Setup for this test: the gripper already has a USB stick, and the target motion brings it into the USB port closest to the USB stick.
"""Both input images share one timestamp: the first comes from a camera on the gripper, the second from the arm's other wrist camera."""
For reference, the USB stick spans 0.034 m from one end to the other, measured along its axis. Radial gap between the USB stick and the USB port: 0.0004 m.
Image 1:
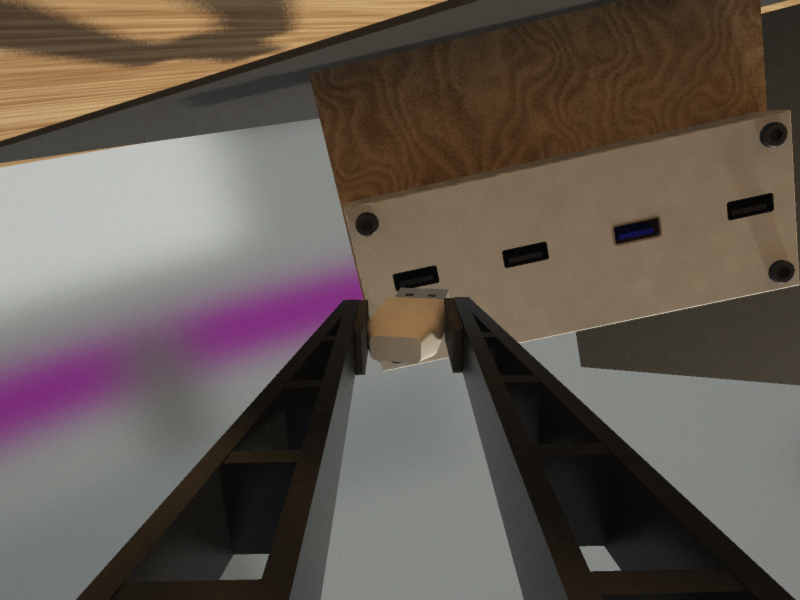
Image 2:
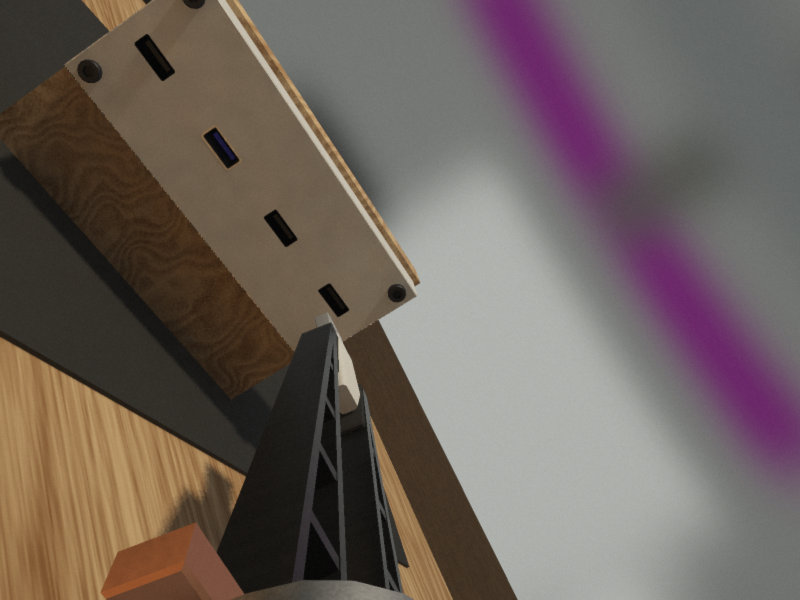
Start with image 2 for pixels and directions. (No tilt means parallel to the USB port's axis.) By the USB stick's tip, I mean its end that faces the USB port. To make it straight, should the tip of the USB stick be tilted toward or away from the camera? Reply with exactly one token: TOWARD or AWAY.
AWAY

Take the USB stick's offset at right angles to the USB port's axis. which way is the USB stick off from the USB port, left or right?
left

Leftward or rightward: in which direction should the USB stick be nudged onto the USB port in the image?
Rightward

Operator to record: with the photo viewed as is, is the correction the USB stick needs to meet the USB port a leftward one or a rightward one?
Rightward

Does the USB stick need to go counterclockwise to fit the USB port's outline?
Yes

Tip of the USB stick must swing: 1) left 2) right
2

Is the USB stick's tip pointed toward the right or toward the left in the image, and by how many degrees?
Toward the left, 7°

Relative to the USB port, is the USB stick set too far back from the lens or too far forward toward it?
Too far forward toward the lens, 0.7 mm.

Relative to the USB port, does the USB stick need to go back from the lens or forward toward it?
Back from the lens, 0.7 mm.
